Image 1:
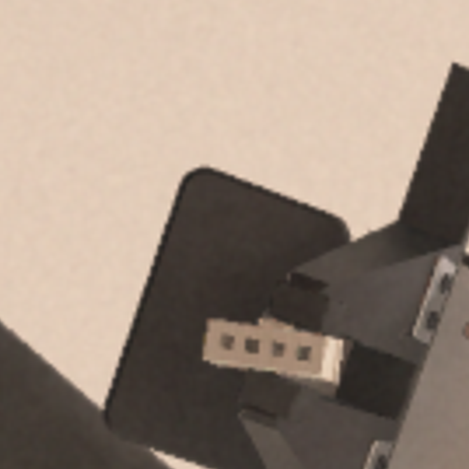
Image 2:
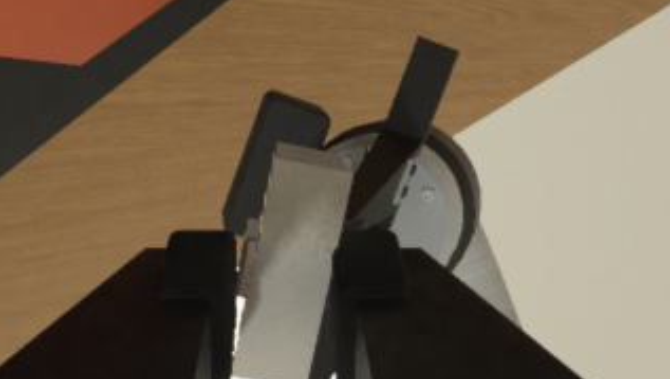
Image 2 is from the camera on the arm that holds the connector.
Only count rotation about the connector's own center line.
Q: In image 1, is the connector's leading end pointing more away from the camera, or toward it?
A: toward
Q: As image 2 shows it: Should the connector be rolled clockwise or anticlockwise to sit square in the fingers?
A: anticlockwise
